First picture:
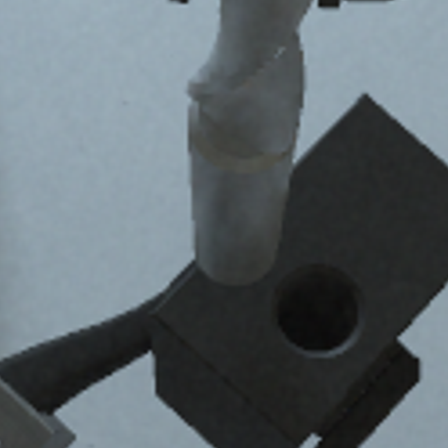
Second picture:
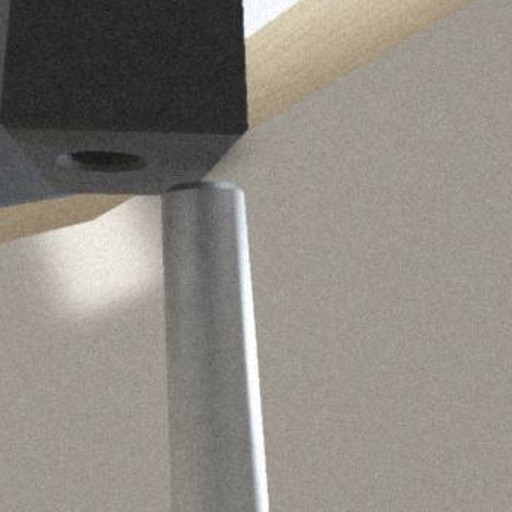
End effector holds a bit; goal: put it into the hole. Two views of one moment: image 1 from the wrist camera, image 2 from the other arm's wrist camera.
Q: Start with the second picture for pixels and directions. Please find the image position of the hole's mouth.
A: [102, 162]
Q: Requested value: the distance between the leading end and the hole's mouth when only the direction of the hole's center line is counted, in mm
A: 3.2 mm
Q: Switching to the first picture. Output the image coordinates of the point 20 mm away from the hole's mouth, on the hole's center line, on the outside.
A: [342, 264]
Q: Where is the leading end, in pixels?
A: [235, 248]
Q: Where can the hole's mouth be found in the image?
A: [318, 310]
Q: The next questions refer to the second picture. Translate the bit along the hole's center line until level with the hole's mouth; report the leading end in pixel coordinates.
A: [200, 161]
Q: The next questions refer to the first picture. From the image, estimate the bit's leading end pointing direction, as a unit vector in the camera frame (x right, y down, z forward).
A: [-0.07, 0.22, 0.97]
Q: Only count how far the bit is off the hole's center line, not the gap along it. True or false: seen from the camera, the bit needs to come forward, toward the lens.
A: True
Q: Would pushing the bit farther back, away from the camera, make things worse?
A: Yes
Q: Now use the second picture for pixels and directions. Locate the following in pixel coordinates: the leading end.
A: [201, 187]
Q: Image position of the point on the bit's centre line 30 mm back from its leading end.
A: [217, 473]
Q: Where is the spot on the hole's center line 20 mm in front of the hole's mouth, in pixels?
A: [96, 333]
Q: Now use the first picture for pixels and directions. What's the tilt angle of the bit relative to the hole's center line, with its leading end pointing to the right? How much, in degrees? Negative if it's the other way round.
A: +2
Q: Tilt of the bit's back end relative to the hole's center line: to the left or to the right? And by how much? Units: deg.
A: Left, 2°
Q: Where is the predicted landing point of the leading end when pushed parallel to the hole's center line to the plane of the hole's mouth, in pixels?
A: [234, 256]
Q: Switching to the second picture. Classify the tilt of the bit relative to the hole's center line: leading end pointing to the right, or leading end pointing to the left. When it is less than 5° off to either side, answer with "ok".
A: ok
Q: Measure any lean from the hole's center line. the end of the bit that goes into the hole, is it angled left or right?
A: left
